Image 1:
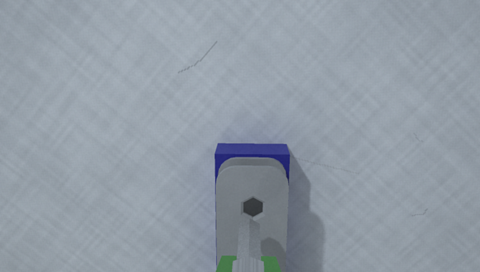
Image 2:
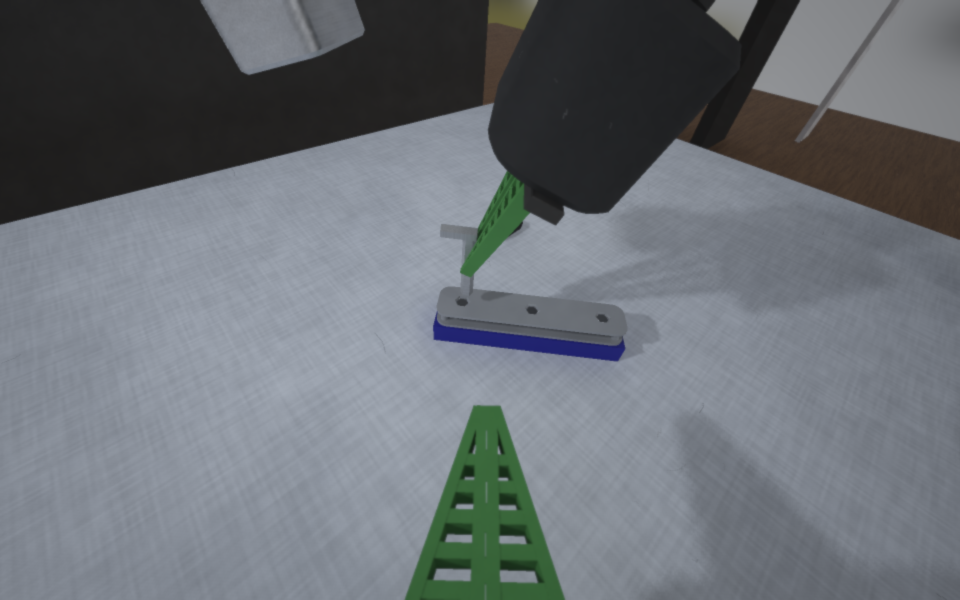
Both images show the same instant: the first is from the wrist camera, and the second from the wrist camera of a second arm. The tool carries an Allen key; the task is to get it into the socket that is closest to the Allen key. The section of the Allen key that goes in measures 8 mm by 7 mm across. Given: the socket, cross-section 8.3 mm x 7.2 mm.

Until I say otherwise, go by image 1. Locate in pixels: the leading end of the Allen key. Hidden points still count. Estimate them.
[249, 228]
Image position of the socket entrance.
[253, 208]
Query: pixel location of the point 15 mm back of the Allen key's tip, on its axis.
[249, 252]
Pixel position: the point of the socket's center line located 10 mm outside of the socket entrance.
[253, 221]
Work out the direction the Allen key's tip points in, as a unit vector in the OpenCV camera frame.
[0.03, -0.28, 0.96]
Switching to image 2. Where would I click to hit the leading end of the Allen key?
[466, 292]
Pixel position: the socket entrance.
[462, 301]
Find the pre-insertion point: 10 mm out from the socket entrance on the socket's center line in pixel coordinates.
[462, 290]
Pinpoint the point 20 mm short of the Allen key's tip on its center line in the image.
[467, 269]
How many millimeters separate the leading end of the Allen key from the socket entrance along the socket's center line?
9.9 mm
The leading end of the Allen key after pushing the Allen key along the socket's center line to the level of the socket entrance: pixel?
[466, 302]
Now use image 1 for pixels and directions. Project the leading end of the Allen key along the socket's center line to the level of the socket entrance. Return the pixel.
[249, 215]
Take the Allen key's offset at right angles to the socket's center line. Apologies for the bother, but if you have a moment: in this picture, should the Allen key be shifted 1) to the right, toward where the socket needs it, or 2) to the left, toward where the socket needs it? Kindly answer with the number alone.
1
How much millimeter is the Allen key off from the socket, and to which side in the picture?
1.3 mm to the left
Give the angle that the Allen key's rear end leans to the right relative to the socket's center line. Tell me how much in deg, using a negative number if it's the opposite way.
0
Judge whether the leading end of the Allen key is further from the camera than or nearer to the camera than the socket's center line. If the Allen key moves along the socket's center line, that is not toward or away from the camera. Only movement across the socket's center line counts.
Further
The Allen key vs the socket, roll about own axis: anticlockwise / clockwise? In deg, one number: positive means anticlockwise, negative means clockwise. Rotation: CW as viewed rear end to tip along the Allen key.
0
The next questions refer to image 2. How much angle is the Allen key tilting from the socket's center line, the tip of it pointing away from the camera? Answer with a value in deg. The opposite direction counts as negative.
0
